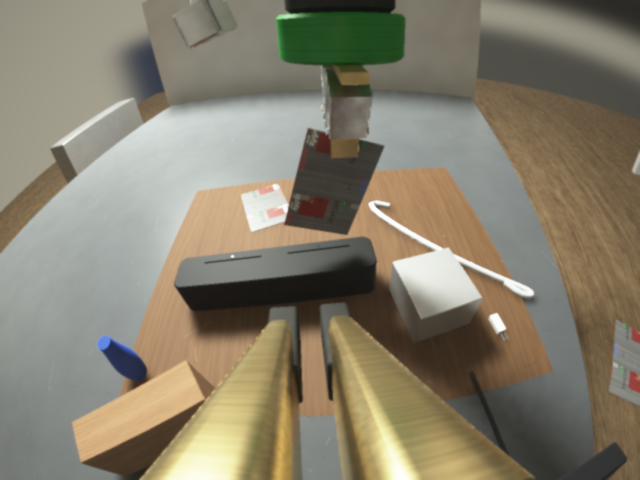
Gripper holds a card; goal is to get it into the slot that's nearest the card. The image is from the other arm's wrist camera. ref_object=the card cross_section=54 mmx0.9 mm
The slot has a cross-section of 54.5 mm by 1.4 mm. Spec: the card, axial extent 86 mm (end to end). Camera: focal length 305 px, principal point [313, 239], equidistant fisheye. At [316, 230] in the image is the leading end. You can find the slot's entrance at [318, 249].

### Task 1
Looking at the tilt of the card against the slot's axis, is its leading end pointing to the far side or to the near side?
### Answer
Far side
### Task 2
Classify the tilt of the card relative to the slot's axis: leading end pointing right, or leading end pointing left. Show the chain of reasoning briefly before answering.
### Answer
Leading end at [316, 230]
50 mm back along its center line: [332, 180]
If it were straight, that would be at [309, 178]
The difference has a component of 23.2 px right
At about 1.38 px/mm, that's 23.2 / 1.38 = 16.8 mm
Its rear end leans asin(16.8 / 50) = 20° that way, so its leading end points left
Final answer: Left
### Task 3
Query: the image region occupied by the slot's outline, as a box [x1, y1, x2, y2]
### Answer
[288, 245, 348, 253]
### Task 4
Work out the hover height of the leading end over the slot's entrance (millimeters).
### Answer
22.5
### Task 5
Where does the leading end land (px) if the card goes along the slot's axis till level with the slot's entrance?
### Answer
[318, 249]
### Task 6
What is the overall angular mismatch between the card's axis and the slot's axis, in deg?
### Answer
20
